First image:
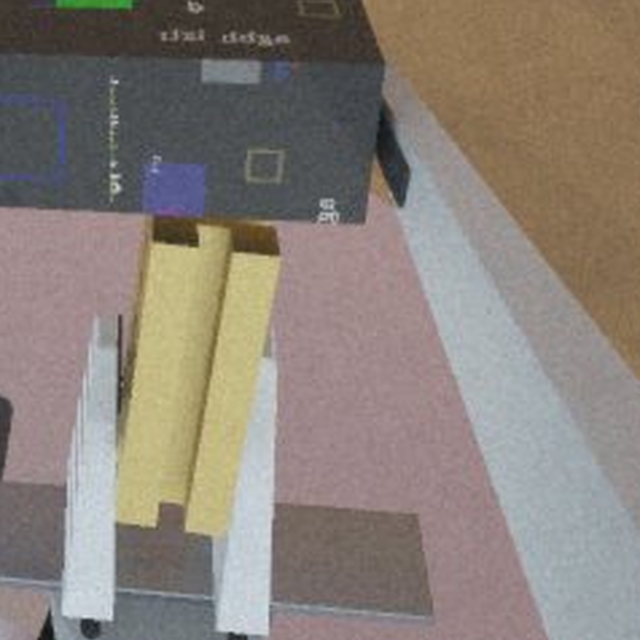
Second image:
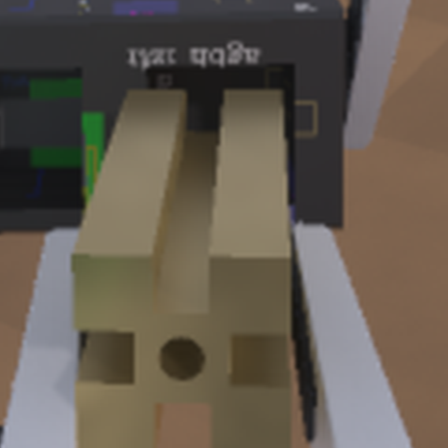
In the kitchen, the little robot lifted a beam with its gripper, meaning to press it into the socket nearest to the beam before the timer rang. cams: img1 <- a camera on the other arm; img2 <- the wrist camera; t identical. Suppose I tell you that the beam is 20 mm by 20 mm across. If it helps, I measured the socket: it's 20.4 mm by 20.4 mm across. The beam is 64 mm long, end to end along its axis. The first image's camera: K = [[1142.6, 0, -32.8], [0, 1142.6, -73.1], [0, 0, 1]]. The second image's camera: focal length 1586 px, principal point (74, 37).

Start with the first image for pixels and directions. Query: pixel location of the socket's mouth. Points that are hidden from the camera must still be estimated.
(233, 151)
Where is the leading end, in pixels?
(212, 209)
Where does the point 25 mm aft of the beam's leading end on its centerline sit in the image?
(193, 324)
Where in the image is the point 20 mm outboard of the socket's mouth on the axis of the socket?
(226, 249)
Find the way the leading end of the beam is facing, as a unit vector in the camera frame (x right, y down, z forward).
[0.04, -0.91, -0.42]
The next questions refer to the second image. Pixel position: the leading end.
(205, 163)
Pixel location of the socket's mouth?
(221, 136)
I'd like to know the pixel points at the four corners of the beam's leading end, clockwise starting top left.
(128, 90), (281, 90), (281, 237), (131, 235)
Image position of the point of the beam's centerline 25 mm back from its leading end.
(198, 224)
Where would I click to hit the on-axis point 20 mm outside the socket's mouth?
(230, 180)
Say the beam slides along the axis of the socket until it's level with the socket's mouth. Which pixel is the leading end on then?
(201, 138)
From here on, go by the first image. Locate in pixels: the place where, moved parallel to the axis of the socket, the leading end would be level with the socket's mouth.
(215, 149)
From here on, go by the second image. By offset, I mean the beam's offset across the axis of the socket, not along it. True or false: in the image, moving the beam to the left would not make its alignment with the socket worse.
False
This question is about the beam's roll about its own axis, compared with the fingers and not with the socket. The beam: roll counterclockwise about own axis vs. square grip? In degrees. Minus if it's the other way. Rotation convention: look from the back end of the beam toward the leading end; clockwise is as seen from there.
0
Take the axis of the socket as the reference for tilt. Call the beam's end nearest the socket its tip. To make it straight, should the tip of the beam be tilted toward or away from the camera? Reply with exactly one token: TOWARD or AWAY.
TOWARD
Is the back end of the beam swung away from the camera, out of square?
No
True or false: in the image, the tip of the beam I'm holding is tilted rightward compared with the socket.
True
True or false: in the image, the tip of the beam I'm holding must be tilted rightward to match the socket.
False
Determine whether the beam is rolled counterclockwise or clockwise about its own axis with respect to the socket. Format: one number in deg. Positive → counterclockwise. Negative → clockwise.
0
